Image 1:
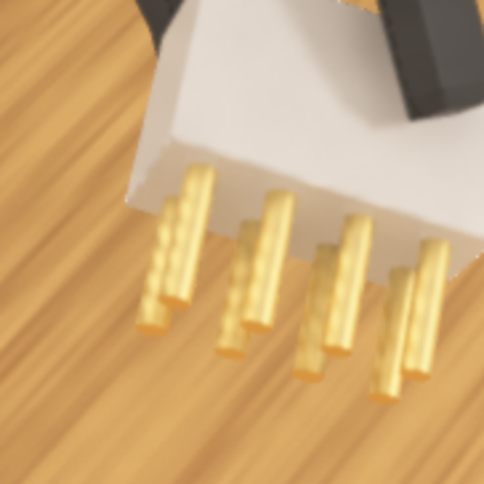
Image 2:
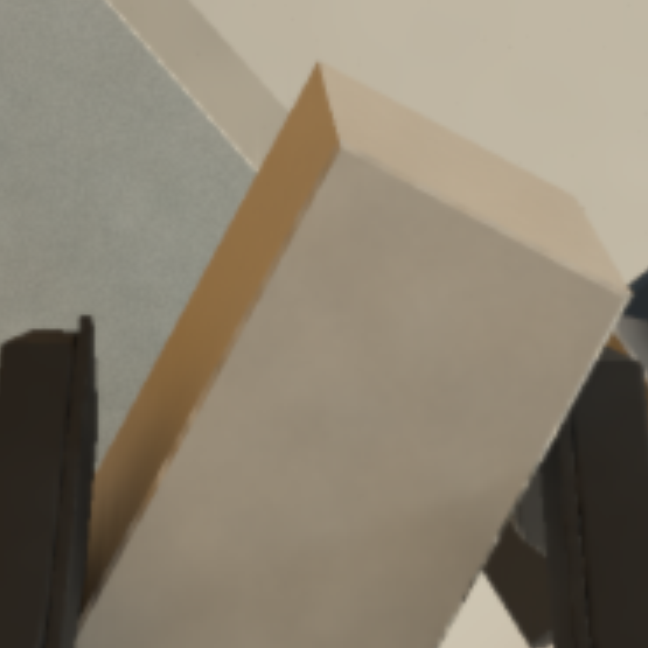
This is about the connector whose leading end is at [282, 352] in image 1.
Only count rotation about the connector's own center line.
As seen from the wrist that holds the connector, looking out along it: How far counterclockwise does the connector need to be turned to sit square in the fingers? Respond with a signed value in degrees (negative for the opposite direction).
27
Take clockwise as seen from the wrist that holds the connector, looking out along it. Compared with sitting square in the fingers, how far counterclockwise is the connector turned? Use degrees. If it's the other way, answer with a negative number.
-27
